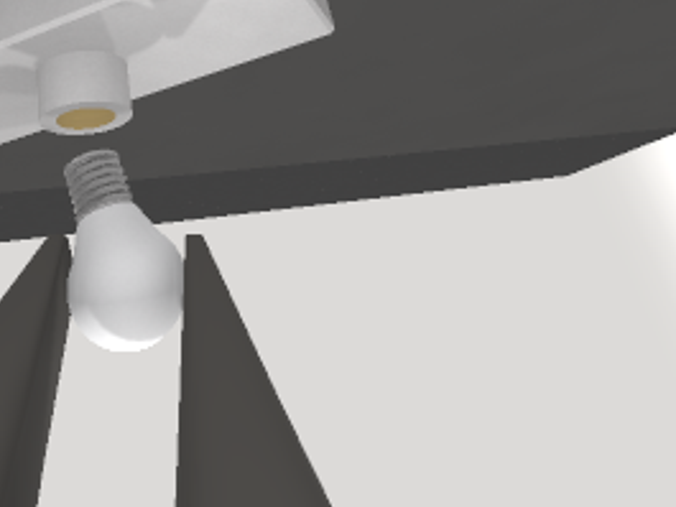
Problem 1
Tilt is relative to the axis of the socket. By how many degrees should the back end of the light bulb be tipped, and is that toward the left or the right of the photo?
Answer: 11°, toward the left.

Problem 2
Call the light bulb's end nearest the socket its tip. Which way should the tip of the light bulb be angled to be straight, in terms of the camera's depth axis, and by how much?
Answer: Toward the camera, 7°
